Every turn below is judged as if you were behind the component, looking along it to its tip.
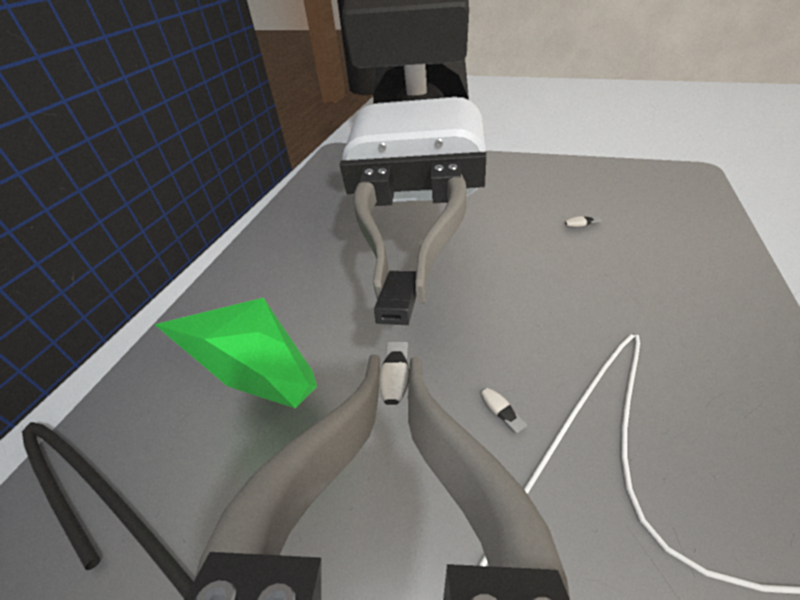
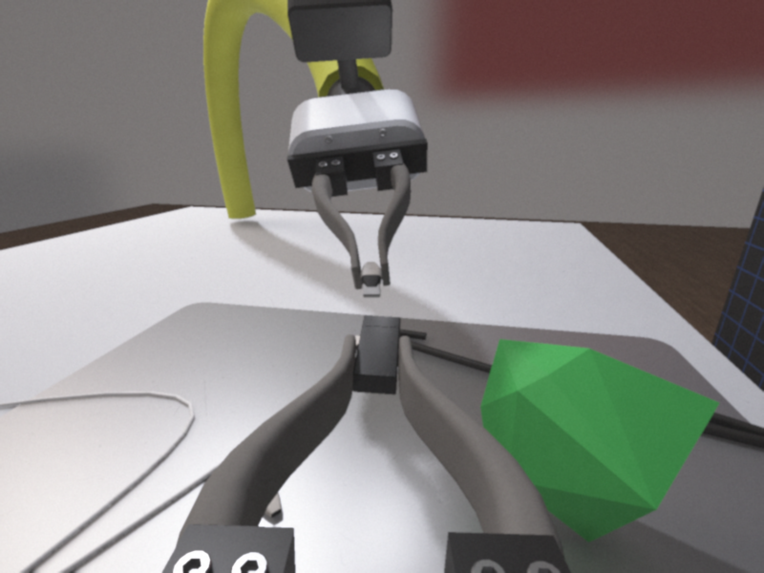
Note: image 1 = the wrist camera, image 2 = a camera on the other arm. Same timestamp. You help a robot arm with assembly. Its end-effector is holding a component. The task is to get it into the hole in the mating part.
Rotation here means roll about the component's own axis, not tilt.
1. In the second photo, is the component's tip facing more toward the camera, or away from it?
Toward

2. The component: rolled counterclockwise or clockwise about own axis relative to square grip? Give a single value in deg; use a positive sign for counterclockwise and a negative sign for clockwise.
+7

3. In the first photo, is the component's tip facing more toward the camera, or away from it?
Away

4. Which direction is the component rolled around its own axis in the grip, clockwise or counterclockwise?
Counterclockwise
